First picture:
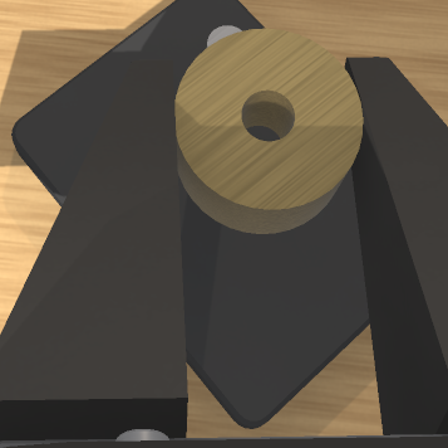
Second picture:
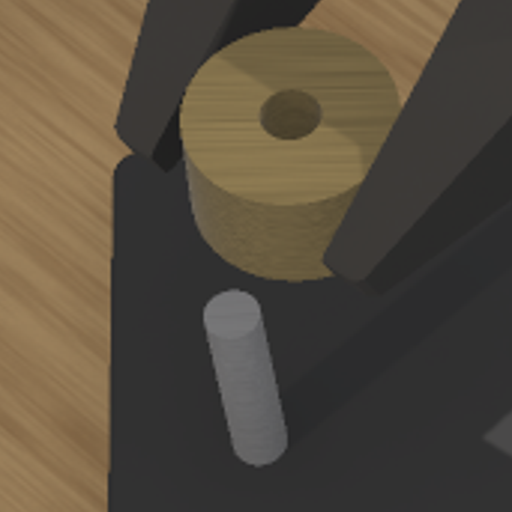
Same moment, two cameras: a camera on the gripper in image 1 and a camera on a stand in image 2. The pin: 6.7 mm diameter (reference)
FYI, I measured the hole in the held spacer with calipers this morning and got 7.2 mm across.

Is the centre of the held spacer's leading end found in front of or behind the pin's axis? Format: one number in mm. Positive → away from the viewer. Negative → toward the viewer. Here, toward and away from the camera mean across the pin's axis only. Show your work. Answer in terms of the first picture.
The first picture: lower end at (259, 148), pin at (228, 44)
The second picture: lower end at (299, 193), pin at (231, 314)
Let g be the gap along the axis, d the offset away from the first picture's camera, and s the offset to the right in the first picture
s ≈ 8.0 mm
In the first picture it looks -14.7 mm out along the axis: 0.42 g + 0.91 d - 0.06 s = -14.7
In the second picture it looks 12.4 mm out along the axis: 0.54 g - 0.37 d + 0.75 s = 12.4
Solving: g = 0.9 mm, d = -16.0 mm
So: -16.0
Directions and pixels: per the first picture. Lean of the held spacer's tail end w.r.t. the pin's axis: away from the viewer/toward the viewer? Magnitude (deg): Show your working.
If it were straight, the held spacer would be seen about 19° from end-on
It's seen about 17° from end-on
Its tail end leans 19 - 17 = 2° toward the viewer, so its lower end points away from the viewer
So: toward, 2°
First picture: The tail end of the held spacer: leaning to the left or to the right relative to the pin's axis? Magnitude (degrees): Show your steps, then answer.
Lower end at (259, 148)
10 mm back along its center line: (264, 128)
If it were straight, that would be at (265, 126)
The difference has a component of 0.6 px to the left
At about 7.16 px/mm, that's 0.6 / 7.16 = 0.1 mm
Its tail end leans asin(0.1 / 10) = 1° that way, so its lower end points to the right
So: left, 1°
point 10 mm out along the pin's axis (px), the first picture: (232, 16)
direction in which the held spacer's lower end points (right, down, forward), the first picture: [0.02, 0.41, 0.91]
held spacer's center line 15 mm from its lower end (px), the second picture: (291, 120)
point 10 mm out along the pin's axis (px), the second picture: (221, 268)
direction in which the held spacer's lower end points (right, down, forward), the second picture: [-0.02, 0.59, 0.81]
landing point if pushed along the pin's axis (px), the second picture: (300, 196)
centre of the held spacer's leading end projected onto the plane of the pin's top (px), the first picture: (258, 150)
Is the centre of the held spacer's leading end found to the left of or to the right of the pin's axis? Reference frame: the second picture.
right
